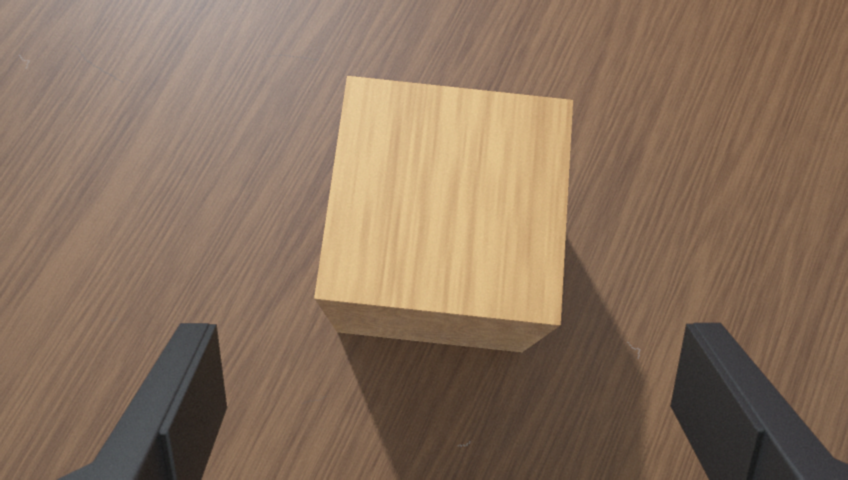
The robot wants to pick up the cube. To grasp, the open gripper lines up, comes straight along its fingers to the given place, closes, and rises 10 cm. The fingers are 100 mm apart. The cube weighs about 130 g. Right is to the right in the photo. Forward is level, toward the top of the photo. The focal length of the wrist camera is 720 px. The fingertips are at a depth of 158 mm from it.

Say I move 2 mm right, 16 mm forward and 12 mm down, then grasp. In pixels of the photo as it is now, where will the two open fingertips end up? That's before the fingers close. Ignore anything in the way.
(246, 303) and (659, 302)

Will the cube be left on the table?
Yes.
